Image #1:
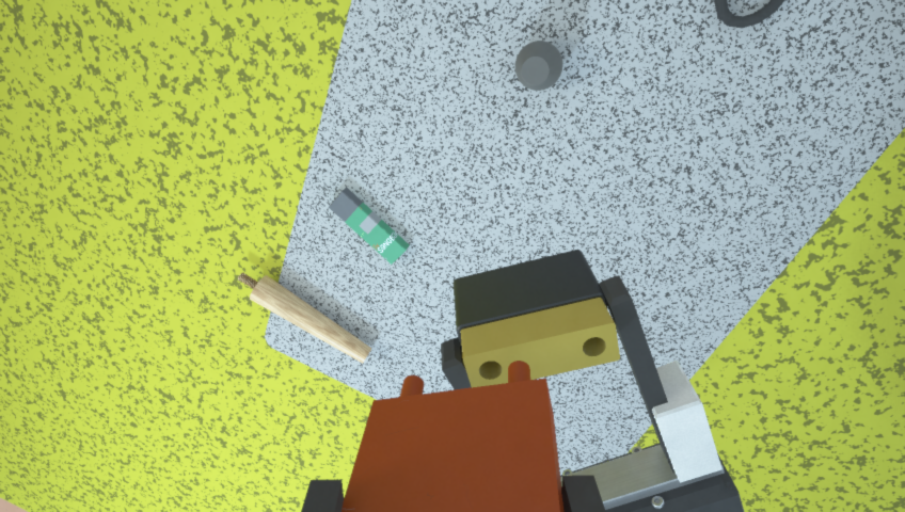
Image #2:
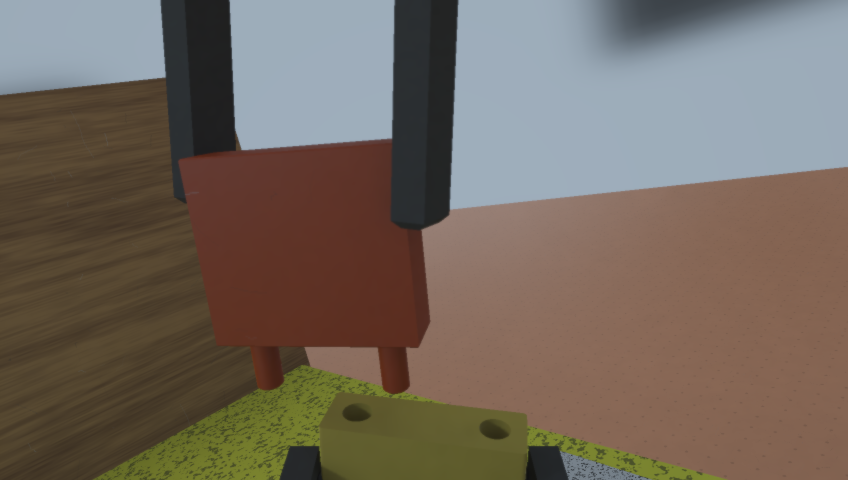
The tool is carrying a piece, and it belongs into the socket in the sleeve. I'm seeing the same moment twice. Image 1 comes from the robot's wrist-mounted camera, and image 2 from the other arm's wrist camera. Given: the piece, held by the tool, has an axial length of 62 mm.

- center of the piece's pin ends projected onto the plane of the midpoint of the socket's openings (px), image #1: [464, 367]
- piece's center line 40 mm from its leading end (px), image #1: [456, 472]
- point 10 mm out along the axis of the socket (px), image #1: [547, 378]
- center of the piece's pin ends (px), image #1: [465, 375]
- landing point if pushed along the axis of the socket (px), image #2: [333, 400]
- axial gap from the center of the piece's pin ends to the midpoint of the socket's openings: 4.3 mm
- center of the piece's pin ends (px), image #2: [332, 386]
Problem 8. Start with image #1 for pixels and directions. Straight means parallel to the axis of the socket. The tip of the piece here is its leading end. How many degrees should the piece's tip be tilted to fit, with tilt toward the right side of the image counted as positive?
-6.5°
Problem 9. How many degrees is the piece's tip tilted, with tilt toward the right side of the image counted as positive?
6.5°
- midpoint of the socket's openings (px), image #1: [542, 358]
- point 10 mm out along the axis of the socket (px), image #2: [425, 385]
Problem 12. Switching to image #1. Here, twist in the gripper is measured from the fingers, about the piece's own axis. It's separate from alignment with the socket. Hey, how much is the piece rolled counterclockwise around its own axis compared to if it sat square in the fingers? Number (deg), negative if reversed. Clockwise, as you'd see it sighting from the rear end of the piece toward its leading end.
12.6
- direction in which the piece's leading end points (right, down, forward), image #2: [0.09, 0.96, 0.26]
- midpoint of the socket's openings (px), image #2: [424, 420]
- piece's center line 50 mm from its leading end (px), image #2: [304, 200]
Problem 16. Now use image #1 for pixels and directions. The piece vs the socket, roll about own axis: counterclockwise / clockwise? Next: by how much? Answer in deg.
clockwise, 1.3 degrees
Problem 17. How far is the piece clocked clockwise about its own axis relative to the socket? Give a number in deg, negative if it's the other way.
1.3
